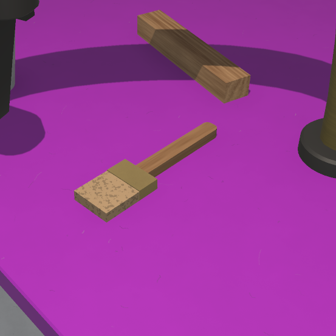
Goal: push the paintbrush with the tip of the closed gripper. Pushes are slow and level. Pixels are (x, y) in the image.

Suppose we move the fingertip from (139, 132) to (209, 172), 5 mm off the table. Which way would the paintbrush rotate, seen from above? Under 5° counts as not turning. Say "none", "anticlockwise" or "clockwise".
clockwise
